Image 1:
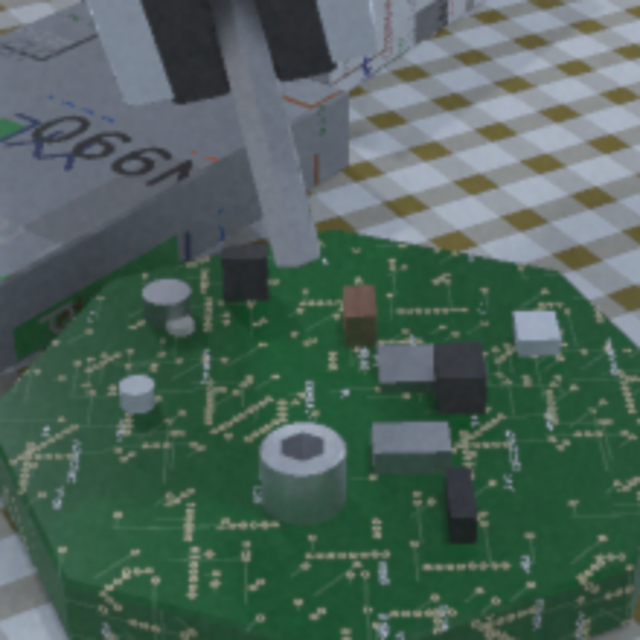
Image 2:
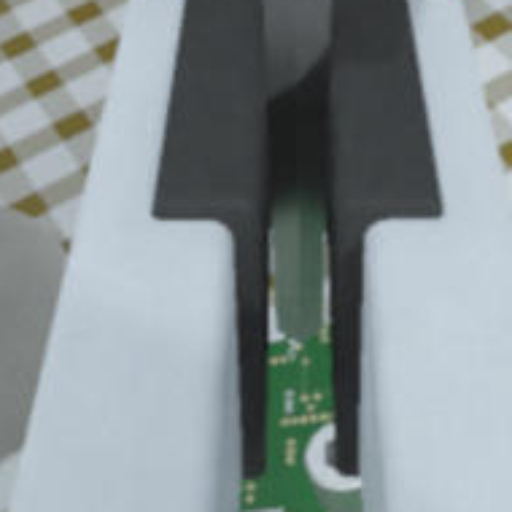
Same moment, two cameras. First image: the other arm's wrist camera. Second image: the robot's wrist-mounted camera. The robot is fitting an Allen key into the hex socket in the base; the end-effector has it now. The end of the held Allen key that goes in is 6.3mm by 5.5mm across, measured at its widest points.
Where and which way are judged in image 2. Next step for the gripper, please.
Tilt the Allen key's rear end 9° to the left and 13° away from the viewer, pivoting on its tip. Then push it straight in.
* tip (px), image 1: [298, 259]
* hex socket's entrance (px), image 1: [302, 446]
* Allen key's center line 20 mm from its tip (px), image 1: [260, 107]
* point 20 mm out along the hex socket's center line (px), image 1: [300, 318]
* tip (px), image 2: [299, 320]
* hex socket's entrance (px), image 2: [345, 451]
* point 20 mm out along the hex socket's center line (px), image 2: [314, 363]
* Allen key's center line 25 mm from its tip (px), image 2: [298, 200]
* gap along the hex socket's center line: 29 mm
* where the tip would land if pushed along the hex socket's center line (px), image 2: [345, 451]
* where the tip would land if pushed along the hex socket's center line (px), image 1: [302, 446]
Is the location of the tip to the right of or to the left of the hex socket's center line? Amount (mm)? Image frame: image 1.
0 mm
